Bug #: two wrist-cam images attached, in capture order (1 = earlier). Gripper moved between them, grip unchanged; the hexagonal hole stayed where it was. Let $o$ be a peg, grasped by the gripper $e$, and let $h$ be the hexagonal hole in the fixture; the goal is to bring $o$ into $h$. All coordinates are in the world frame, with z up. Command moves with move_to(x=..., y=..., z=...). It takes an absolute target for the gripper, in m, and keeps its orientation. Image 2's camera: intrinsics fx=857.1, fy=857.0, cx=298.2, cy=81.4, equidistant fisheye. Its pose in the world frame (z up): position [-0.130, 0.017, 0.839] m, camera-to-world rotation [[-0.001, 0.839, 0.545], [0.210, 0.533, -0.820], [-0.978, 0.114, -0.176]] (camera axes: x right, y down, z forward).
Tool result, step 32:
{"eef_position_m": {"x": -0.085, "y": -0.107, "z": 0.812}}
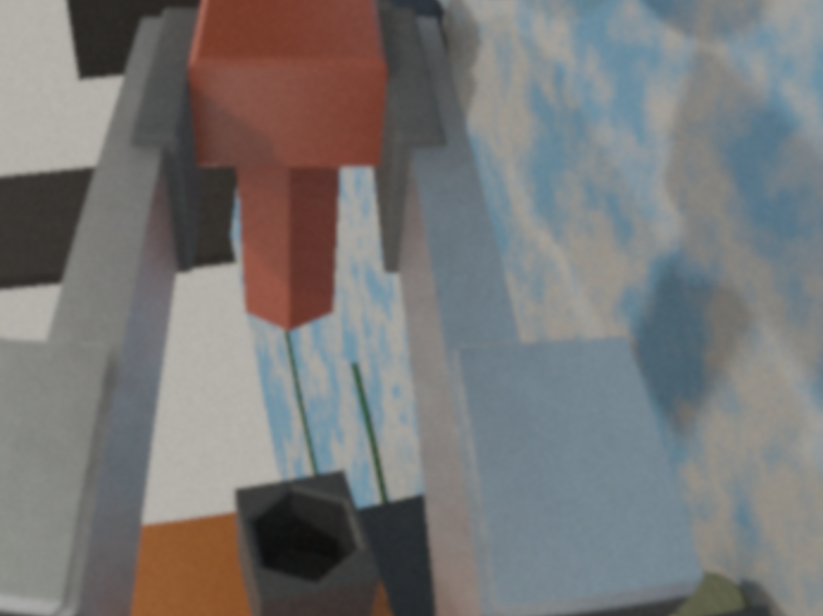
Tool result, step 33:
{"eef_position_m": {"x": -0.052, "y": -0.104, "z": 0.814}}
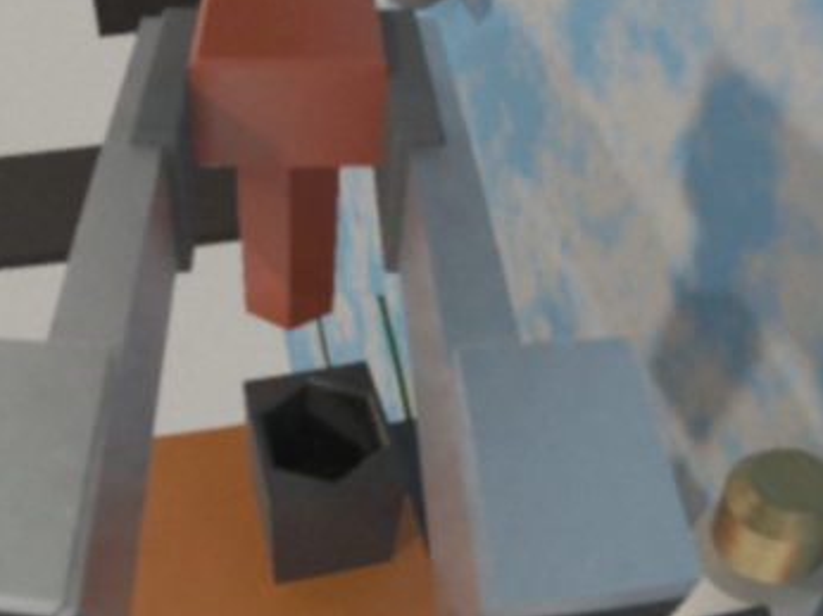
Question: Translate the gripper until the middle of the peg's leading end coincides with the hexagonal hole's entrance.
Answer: move_to(x=-0.046, y=-0.075, z=0.814)

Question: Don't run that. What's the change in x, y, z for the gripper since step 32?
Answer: {"x": 0.033, "y": 0.003, "z": 0.002}

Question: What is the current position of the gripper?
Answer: {"x": -0.052, "y": -0.104, "z": 0.814}
